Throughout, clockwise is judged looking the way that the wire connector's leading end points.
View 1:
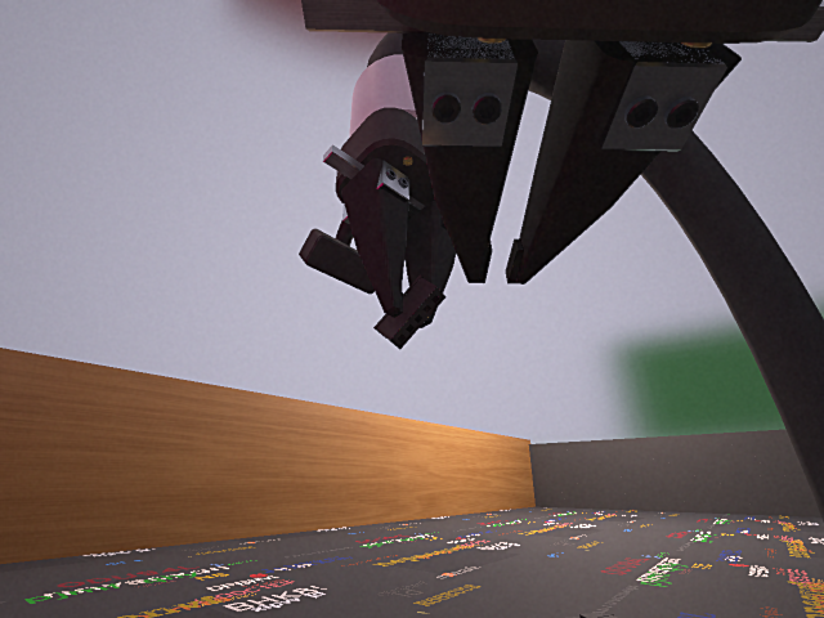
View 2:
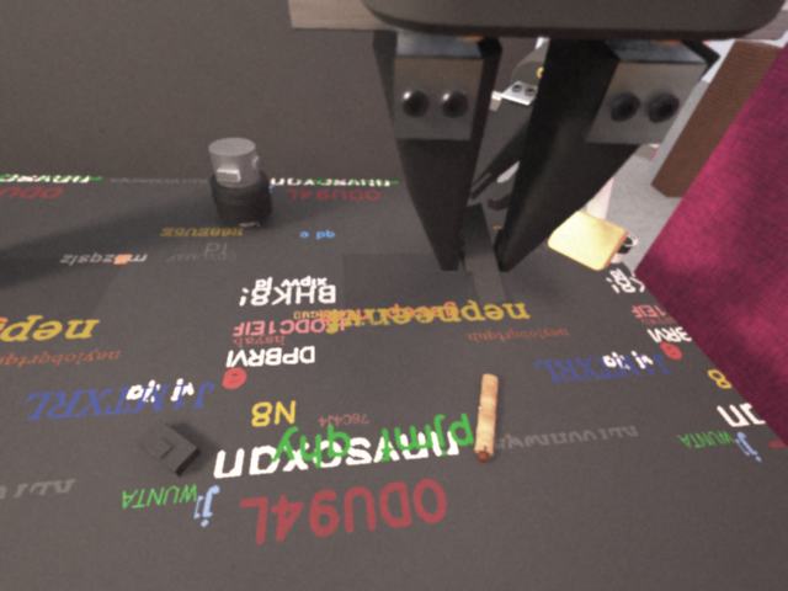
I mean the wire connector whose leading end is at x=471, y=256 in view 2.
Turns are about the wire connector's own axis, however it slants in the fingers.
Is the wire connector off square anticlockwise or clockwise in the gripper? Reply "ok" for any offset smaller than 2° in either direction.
Anticlockwise

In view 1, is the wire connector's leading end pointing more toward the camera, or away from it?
Toward
